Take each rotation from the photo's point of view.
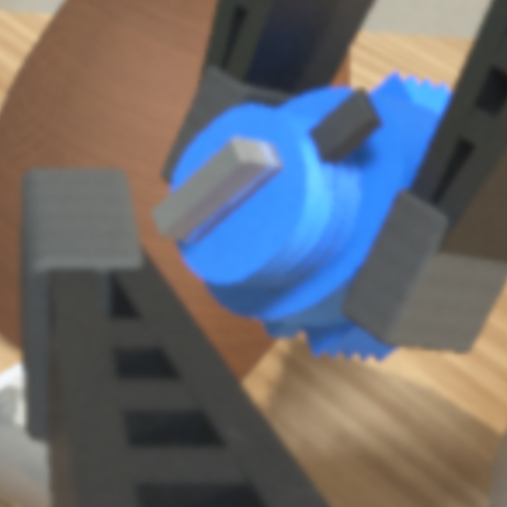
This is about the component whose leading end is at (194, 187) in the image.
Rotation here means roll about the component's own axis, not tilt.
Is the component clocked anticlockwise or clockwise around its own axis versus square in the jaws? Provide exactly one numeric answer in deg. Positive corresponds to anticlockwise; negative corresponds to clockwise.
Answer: -28
